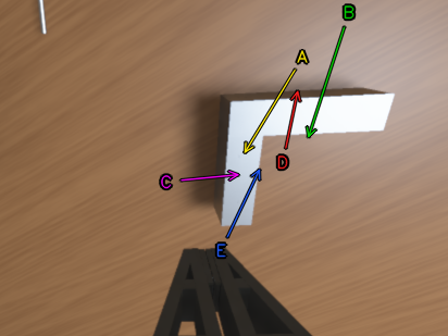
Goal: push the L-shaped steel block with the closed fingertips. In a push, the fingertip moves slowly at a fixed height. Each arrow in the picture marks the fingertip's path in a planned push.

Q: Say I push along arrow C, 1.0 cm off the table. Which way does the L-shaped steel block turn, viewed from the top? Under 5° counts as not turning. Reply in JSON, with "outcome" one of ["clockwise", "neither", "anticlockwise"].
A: {"outcome": "anticlockwise"}
